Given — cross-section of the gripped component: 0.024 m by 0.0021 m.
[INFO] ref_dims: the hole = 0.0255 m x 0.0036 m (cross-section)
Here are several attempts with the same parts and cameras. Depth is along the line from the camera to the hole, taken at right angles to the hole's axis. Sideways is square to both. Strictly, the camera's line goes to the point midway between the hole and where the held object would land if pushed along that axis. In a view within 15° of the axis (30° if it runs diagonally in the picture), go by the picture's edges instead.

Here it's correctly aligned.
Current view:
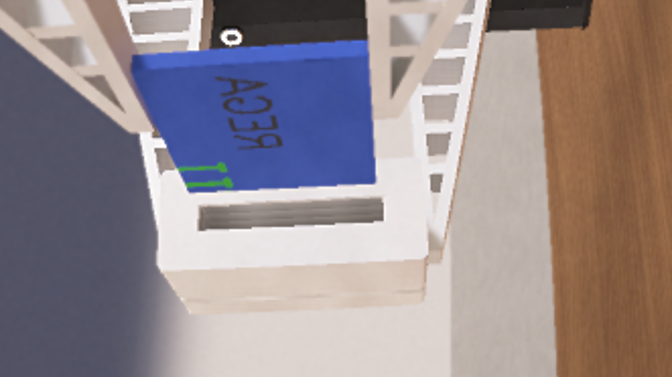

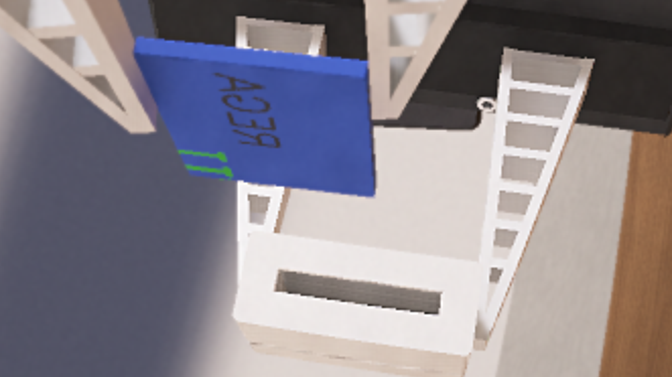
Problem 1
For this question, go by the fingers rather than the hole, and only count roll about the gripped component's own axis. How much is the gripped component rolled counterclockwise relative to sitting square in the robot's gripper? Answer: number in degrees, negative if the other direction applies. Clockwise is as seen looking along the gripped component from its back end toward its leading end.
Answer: -11
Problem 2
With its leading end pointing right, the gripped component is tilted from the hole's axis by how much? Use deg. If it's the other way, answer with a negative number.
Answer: 0
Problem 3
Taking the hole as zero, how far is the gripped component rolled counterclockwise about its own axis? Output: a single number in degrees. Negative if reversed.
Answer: 1
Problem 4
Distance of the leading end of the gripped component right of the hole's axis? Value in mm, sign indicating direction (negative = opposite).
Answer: -6.9
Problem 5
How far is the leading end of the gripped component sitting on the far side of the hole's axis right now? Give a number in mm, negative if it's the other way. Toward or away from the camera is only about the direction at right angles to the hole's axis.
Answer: 7.6
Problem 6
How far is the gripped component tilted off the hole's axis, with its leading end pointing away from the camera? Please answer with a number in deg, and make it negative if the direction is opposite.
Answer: 0
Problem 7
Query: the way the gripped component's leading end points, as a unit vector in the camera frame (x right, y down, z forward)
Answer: [0.07, 0.44, 0.90]

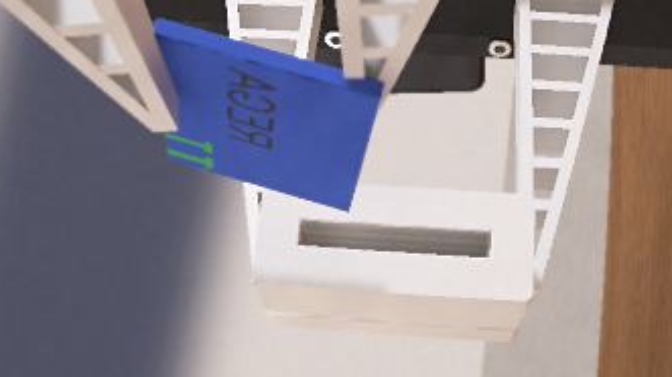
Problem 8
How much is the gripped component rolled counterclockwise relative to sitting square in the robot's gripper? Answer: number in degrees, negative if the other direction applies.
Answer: -18
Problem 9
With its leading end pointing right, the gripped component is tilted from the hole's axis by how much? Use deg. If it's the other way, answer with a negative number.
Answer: -8
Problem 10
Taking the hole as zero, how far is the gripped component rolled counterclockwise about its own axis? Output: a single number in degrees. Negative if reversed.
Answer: -10
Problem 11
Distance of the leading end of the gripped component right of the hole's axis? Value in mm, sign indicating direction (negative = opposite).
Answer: -15.9
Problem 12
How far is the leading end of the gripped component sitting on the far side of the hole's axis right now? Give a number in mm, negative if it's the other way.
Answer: 7.9
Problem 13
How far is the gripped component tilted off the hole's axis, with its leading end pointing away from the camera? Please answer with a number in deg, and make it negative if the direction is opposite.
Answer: 2
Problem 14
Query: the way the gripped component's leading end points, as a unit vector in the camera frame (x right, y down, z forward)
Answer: [-0.08, 0.44, 0.90]

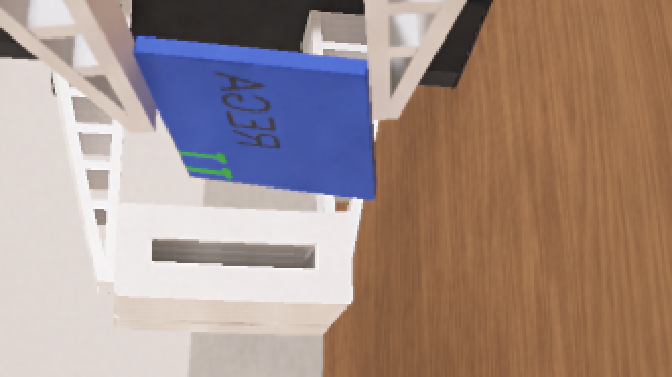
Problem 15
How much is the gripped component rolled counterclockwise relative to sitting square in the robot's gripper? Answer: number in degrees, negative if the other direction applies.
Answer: -11
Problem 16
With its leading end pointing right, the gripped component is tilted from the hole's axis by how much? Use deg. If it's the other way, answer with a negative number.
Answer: 15
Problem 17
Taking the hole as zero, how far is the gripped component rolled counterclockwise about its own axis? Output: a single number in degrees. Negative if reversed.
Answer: -11
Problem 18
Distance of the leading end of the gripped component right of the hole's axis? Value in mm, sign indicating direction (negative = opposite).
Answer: 2.3
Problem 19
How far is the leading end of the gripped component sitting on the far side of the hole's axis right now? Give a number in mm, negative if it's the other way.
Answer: 1.0
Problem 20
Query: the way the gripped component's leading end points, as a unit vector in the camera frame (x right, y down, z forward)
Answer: [0.06, 0.45, 0.89]

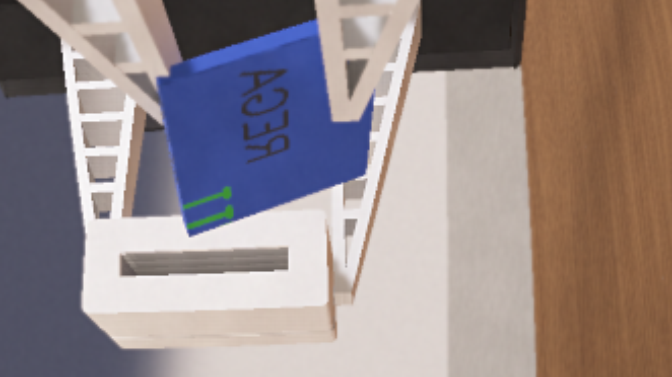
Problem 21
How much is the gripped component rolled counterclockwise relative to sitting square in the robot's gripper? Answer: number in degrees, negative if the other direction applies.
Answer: 22
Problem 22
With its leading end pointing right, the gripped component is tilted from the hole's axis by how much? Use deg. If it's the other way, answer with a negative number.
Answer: -8
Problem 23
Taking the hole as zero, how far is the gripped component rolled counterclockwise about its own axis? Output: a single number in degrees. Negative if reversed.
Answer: 22
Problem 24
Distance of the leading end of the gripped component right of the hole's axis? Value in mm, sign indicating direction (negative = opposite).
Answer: 12.5
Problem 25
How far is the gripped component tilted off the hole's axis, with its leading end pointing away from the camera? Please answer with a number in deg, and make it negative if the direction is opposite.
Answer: -5
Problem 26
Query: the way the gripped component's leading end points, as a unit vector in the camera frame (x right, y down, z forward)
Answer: [-0.03, 0.56, 0.83]

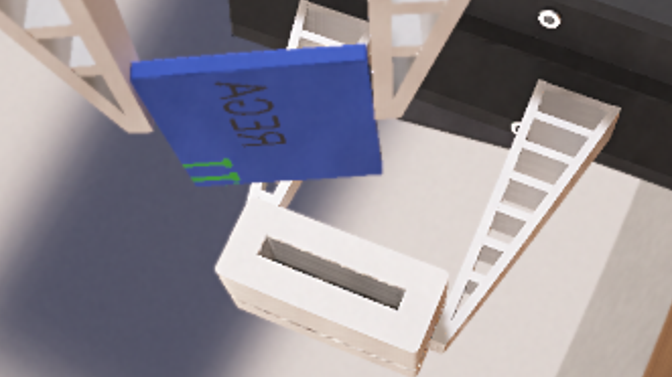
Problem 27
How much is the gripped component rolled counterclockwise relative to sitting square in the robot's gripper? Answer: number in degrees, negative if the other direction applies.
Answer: 0
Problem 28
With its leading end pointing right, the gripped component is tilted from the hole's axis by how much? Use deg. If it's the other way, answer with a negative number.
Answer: 2
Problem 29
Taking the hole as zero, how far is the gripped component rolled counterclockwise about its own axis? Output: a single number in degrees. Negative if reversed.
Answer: 25
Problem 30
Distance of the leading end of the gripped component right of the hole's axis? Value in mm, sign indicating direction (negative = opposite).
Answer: -2.1
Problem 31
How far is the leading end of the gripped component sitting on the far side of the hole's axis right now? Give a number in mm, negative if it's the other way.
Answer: 0.6
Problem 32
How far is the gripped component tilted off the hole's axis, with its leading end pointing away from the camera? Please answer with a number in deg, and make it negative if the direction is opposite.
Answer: 2
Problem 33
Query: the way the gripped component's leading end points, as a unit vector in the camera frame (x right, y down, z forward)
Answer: [0.10, 0.40, 0.91]

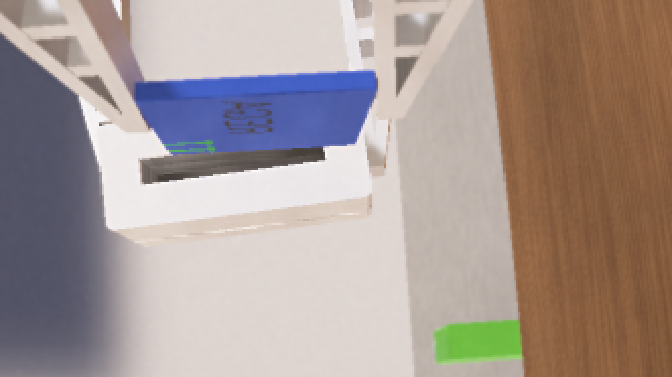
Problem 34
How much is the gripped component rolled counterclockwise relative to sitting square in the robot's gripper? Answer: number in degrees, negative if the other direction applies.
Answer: 1
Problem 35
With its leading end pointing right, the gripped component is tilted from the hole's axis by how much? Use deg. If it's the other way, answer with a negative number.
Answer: -4
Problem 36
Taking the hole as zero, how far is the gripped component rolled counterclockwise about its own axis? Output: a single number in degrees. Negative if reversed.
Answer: -4
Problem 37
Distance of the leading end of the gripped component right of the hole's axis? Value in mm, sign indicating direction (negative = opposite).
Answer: 5.0
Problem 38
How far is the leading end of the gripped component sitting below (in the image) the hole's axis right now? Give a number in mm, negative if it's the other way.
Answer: -0.7
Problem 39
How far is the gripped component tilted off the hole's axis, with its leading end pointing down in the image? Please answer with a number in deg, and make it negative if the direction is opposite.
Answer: -2
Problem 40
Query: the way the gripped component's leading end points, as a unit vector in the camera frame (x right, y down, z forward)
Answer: [-0.05, 0.20, 0.98]

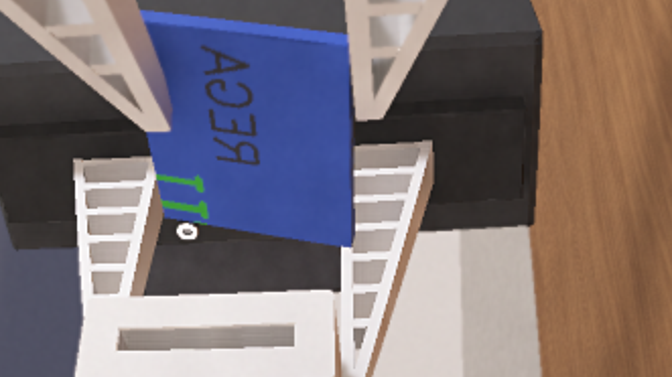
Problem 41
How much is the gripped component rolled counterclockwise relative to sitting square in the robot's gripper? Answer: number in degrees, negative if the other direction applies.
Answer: -13
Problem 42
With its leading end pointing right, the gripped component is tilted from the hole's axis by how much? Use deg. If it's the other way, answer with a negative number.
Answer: -3
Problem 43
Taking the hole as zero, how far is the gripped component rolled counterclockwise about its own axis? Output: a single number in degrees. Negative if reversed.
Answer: -13
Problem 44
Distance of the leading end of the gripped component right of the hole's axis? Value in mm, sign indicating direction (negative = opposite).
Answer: 10.5
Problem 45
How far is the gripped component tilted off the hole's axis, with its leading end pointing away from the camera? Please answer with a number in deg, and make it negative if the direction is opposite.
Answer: -1
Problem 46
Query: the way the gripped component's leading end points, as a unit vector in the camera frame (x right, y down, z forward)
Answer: [0.02, 0.72, 0.70]
